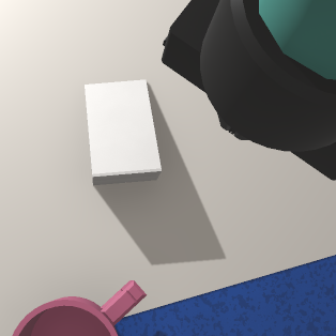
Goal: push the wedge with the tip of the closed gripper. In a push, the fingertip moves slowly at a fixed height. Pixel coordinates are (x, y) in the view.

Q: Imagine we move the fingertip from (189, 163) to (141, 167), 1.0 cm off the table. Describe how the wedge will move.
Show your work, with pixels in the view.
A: In the view, it goes mostly left.
The center of mass is at (121, 142).
The push's line passes below the center of mass.
Pushing left, below the center of mass, turns it clockwise.
Answer: It slides, and turns clockwise by about 20° (seen from above).
